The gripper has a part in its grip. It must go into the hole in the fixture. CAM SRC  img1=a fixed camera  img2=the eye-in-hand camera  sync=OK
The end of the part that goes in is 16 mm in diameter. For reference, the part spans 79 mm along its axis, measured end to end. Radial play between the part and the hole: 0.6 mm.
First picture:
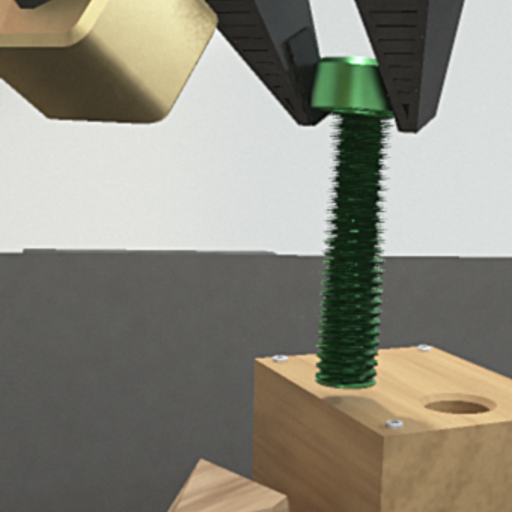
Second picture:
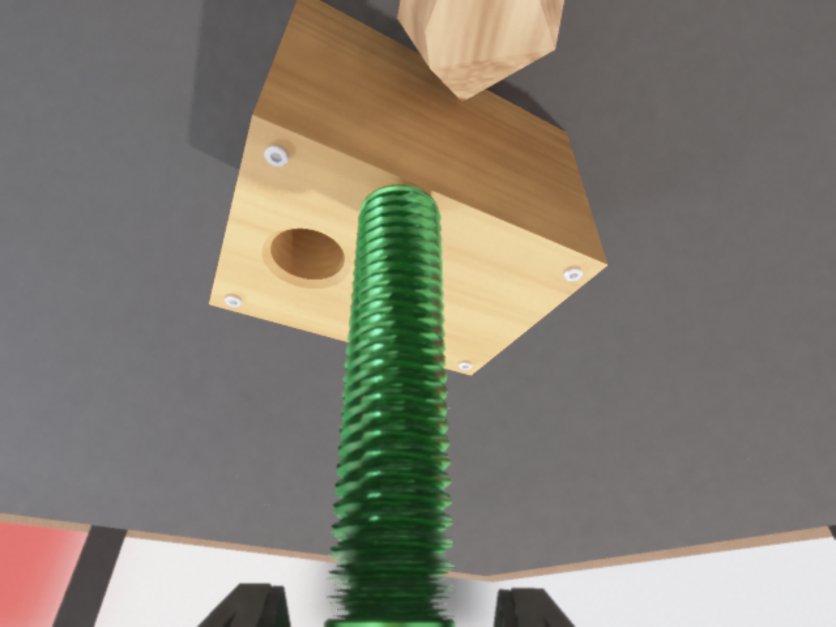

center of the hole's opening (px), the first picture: (457, 403)
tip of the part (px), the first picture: (345, 383)
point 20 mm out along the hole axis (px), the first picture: (462, 326)
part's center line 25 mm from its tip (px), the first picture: (351, 284)
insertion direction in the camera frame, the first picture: [-0.06, 0.98, 0.17]
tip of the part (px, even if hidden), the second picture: (399, 214)
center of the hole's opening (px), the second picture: (306, 260)
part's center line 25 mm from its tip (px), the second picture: (397, 323)
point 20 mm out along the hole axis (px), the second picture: (292, 331)
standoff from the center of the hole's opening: 4.7 mm
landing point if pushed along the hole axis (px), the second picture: (400, 198)
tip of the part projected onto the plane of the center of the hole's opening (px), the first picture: (344, 401)

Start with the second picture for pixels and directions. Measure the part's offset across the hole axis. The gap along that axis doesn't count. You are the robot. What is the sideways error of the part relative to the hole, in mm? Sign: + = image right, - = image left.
+17.8 mm

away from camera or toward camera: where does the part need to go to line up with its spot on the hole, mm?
away from camera, 22.3 mm

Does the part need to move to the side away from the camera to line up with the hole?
Yes

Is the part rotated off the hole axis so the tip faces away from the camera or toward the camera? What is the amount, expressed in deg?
toward, 3°

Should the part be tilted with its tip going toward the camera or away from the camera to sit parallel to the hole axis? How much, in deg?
away, 3°

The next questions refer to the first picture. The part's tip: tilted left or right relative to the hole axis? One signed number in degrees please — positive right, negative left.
-1
